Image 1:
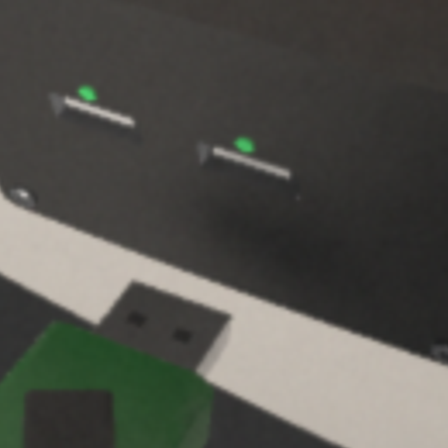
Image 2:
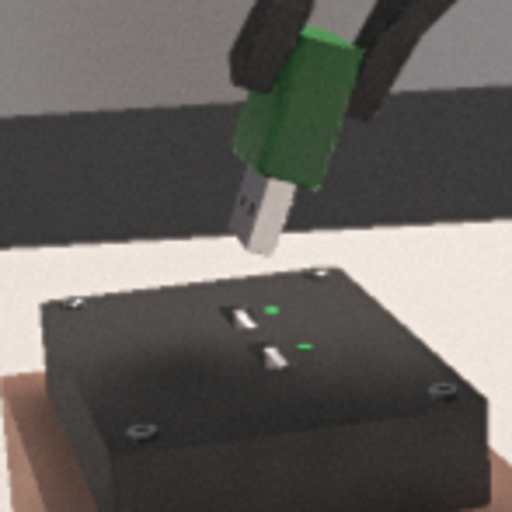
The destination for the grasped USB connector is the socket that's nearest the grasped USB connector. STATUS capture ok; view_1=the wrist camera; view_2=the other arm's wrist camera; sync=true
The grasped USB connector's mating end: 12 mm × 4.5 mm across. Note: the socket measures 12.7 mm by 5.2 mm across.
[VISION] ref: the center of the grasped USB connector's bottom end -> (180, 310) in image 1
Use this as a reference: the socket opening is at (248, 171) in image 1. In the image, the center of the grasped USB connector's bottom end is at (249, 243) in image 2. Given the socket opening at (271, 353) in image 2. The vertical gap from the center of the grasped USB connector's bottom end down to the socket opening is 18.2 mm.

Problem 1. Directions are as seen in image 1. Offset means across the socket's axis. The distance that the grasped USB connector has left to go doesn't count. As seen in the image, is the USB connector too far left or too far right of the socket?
Too far right
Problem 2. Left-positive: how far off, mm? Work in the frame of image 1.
-0.8 mm
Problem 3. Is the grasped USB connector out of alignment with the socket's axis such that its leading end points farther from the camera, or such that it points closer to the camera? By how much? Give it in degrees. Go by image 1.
20 degrees farther
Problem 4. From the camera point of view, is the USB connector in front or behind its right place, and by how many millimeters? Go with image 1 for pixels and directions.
Behind, 2.3 mm
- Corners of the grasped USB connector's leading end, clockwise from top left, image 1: (132, 277), (233, 313), (229, 342), (131, 307)
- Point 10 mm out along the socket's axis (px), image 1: (211, 239)
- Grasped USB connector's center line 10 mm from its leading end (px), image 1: (139, 368)
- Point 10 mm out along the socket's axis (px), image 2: (268, 292)
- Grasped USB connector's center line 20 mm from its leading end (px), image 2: (289, 118)
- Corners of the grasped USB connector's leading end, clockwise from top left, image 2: (227, 229), (253, 235), (273, 257), (245, 251)
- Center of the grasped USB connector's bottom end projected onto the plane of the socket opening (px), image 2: (256, 355)
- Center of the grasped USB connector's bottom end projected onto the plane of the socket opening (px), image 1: (249, 183)
